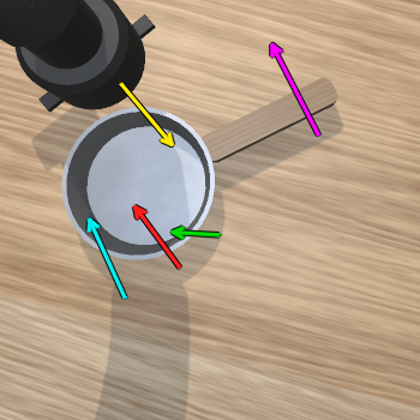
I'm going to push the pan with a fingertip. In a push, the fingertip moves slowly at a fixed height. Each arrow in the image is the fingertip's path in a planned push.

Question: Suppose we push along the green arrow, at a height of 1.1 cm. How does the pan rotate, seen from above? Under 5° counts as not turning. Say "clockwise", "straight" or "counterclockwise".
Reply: clockwise
